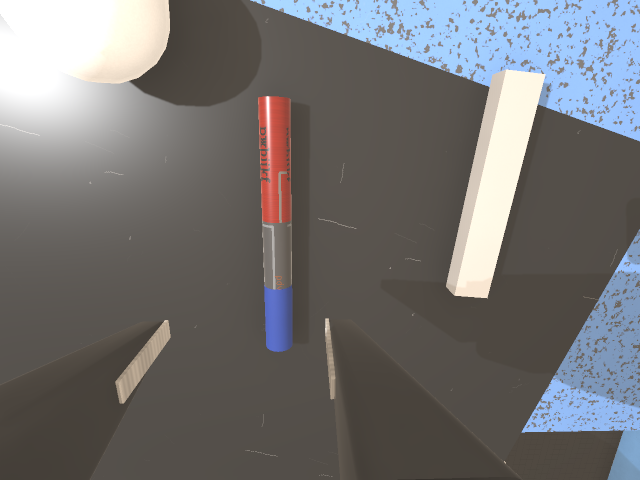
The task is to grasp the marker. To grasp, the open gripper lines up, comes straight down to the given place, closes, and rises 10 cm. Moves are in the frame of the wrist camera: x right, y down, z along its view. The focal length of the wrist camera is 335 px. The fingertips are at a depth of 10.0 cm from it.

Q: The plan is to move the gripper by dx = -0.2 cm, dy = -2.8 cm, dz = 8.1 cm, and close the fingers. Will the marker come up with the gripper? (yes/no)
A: no

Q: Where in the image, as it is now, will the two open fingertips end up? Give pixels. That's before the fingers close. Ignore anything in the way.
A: (234, 237) and (320, 237)

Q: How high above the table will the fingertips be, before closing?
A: 1.4 cm

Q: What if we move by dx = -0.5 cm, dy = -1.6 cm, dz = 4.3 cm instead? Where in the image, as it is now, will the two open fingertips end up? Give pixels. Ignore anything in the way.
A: (204, 264) and (312, 264)

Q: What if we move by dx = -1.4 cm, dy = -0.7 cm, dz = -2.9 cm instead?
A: (41, 333) and (263, 330)

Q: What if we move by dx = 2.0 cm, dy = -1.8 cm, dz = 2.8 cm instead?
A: (255, 262) and (376, 262)

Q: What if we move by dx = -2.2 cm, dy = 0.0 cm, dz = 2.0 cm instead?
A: (132, 313) and (263, 312)
